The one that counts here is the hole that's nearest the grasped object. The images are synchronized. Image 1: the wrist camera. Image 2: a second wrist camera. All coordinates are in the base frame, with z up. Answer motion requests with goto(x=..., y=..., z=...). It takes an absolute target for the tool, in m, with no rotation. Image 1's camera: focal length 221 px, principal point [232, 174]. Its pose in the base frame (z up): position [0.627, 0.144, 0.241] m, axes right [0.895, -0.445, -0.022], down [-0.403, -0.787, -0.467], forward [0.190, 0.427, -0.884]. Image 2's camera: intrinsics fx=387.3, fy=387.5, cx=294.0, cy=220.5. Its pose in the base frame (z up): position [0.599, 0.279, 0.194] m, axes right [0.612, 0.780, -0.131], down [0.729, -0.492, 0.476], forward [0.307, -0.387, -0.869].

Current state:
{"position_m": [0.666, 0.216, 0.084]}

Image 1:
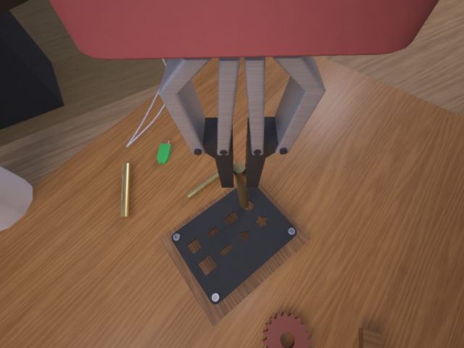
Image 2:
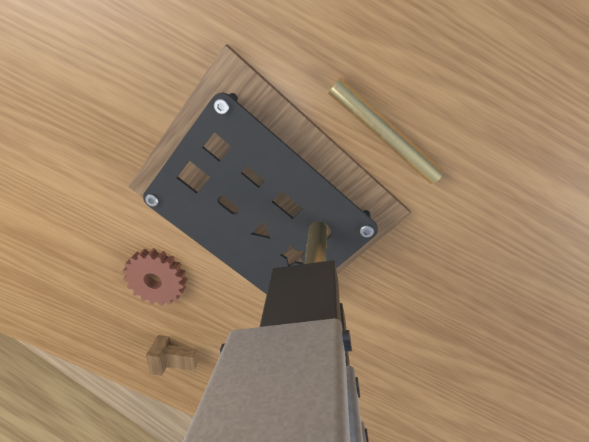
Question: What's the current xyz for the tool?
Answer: [0.666, 0.216, 0.084]
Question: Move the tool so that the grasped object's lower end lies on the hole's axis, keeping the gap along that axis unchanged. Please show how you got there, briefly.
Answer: Now at [0.666, 0.216, 0.084]
Move by [0.003, -0.002, 0.000]
x: 0.666 + 0.003 = 0.669
y: 0.216 - 0.002 = 0.214
z: 0.084 + 0.000 = 0.084
=> goto(x=0.669, y=0.214, z=0.084)
